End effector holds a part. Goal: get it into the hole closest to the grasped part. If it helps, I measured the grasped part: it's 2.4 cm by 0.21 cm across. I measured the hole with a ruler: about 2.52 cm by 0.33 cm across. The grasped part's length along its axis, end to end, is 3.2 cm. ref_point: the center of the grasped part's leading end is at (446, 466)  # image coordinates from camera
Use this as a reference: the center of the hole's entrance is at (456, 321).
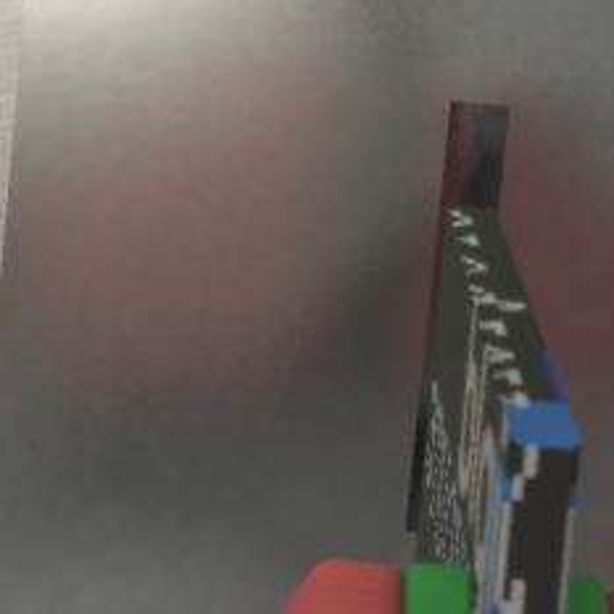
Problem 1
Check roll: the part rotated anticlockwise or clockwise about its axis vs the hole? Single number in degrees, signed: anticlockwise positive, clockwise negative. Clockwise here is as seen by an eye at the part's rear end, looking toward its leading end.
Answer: 1
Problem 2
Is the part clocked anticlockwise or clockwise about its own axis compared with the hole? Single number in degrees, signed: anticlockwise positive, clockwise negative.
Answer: 1
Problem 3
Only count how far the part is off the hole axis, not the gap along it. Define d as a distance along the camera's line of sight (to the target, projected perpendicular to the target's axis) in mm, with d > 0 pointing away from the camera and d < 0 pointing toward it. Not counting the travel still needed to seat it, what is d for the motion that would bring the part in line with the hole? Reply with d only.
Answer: 1.1
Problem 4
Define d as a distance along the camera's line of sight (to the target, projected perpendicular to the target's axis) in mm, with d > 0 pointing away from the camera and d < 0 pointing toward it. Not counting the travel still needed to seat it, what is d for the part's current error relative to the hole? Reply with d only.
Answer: -1.1
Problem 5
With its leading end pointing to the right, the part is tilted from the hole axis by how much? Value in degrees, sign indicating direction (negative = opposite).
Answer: 0
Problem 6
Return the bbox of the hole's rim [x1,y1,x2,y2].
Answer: [404, 100, 509, 537]
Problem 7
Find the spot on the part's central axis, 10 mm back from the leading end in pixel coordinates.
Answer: (460, 551)
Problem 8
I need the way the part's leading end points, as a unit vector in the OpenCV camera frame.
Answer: [0.03, -0.07, 1.00]
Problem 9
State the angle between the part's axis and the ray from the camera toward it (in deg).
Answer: 19°
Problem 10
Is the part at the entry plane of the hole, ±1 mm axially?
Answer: No
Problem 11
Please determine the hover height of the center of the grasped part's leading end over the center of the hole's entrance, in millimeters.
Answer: 24.4 mm
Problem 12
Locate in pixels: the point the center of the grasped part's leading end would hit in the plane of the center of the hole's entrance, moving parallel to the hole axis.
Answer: (419, 309)
